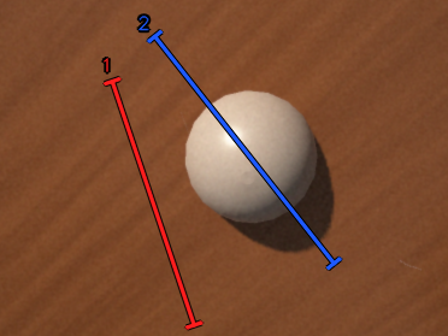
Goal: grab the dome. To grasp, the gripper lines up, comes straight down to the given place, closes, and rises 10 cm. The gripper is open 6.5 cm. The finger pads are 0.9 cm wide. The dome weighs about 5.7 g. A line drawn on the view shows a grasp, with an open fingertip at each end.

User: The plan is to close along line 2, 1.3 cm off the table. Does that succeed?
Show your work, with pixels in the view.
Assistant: Open fingertips: (154, 36) and (334, 263)
Way in: clear.
The fingers overlap it by 0.3 cm from their tips.
They meet a corner or a slope.
That's too steep for friction to hold.
Answer: No
